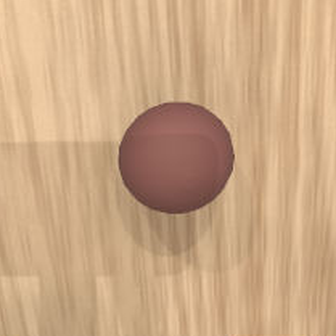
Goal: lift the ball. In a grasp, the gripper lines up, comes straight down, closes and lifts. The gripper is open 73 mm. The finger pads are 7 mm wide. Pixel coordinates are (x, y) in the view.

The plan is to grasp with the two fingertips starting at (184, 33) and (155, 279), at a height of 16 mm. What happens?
It's held firmly, and lifts cleanly.
